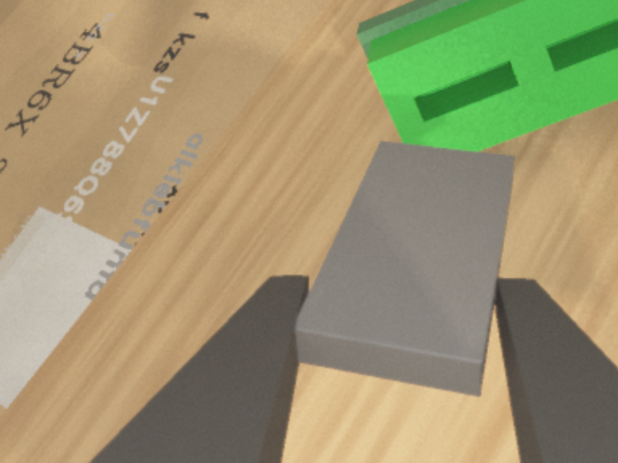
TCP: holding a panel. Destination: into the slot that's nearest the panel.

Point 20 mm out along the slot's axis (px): (473, 124)
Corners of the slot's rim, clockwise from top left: (413, 98), (509, 61), (519, 86), (424, 122)

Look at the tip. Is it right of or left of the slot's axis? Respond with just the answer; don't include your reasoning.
Left

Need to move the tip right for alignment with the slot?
Yes
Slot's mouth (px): (466, 92)

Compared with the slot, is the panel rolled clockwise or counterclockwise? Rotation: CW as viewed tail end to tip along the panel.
Clockwise

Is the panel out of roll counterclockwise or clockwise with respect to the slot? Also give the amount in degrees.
Clockwise, 23 deg

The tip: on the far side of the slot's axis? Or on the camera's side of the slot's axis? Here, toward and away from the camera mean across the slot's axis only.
Camera's side

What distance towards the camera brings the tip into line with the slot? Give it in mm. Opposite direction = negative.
-3.5
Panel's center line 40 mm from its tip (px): (394, 331)
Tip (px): (446, 162)
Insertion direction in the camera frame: [0.02, -0.35, 0.94]
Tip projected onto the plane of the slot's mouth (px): (436, 83)

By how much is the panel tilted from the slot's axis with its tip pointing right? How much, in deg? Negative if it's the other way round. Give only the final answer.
14

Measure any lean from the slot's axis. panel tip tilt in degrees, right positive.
14

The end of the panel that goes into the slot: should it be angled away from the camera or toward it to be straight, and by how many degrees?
Away from the camera, 6°
